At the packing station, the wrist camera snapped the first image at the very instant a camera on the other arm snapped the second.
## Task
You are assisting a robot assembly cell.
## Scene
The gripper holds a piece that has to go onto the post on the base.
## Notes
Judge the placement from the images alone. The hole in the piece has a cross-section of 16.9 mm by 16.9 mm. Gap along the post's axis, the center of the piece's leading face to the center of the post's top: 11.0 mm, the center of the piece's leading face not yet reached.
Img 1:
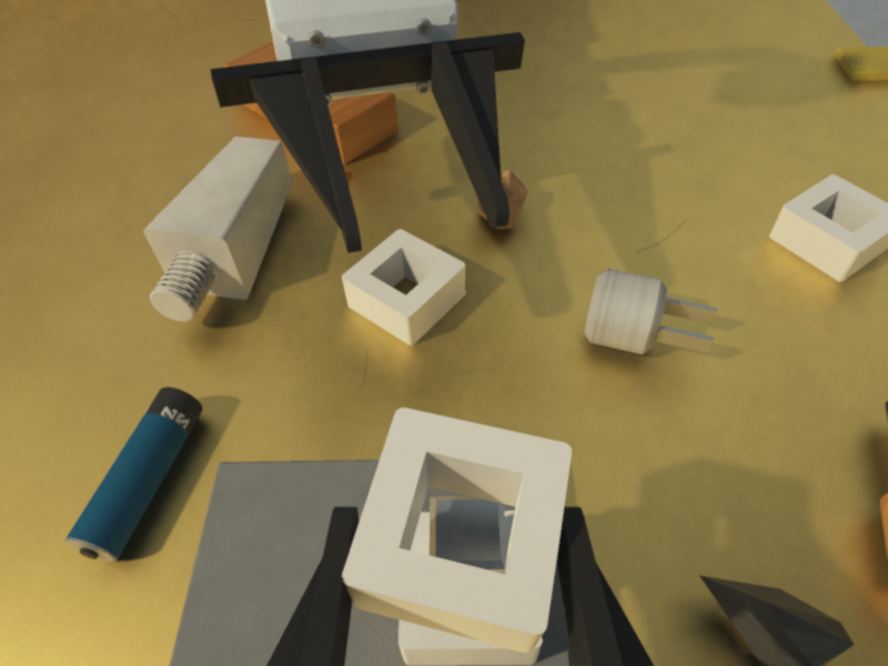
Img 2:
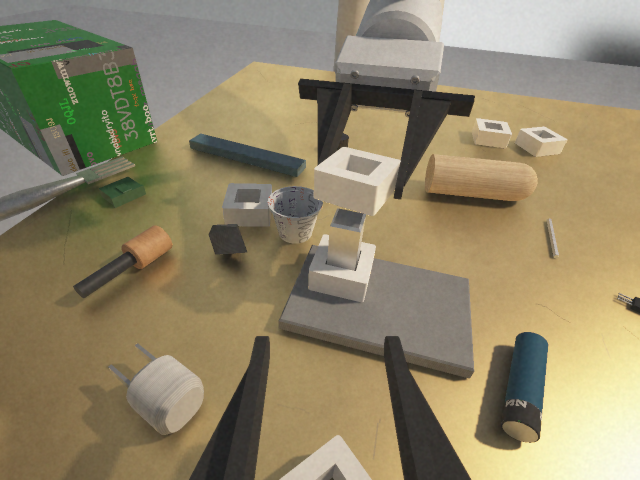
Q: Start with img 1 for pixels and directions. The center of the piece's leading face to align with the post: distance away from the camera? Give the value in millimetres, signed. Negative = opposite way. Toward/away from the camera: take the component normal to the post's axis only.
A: 7

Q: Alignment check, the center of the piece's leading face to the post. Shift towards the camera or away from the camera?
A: Away

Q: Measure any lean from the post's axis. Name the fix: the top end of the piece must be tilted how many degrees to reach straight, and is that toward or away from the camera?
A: 4 degrees away from the camera

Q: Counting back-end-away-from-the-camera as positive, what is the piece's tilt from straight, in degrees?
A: -4 degrees

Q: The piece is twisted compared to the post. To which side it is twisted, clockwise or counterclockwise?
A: Clockwise

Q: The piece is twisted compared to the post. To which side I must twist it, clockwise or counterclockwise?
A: Counterclockwise

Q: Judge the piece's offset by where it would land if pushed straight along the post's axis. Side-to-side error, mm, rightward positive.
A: -1 mm

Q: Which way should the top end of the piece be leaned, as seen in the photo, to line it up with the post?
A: Left

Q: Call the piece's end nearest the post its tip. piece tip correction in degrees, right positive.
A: 2

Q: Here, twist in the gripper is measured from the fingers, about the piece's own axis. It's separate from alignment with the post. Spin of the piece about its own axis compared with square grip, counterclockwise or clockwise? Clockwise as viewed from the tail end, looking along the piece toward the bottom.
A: Clockwise
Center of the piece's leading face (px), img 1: (461, 539)
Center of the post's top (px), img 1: (467, 529)
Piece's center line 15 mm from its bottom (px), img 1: (463, 510)
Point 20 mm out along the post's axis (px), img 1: (466, 483)
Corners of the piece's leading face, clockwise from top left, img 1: (401, 443), (560, 479), (533, 655), (351, 607)
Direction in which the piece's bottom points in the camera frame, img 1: [0.00, 0.58, 0.81]
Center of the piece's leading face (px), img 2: (355, 193)
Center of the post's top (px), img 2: (348, 218)
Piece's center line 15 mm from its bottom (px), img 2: (358, 165)
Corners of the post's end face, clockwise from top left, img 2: (339, 208), (363, 213), (358, 228), (333, 223)
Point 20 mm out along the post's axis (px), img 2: (353, 183)
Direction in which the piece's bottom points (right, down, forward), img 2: [-0.03, 0.80, 0.60]
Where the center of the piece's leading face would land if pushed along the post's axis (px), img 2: (353, 211)
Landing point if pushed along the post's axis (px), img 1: (462, 561)
